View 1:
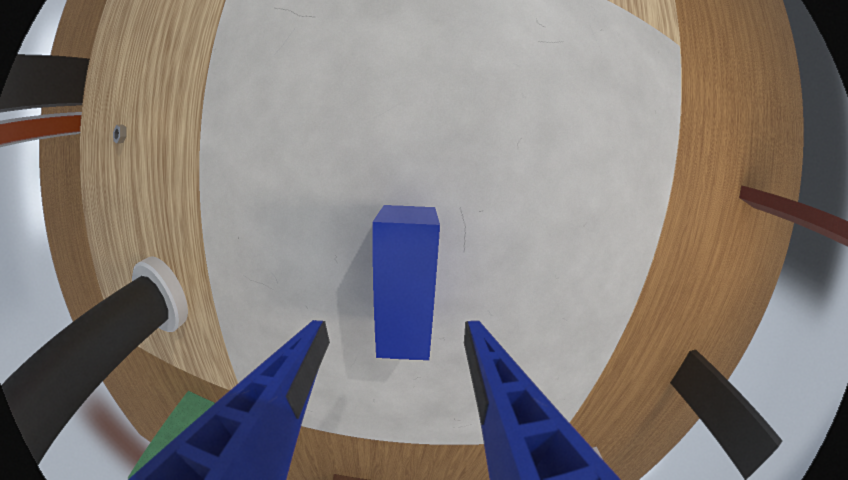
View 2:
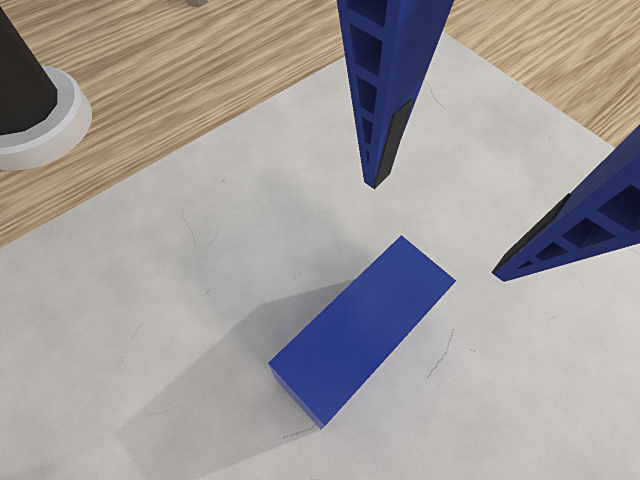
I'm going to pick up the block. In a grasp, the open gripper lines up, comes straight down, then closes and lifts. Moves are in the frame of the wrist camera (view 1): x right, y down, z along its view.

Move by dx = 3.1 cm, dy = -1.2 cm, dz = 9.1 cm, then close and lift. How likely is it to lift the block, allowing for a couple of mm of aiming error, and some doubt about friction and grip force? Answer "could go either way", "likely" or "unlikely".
unlikely
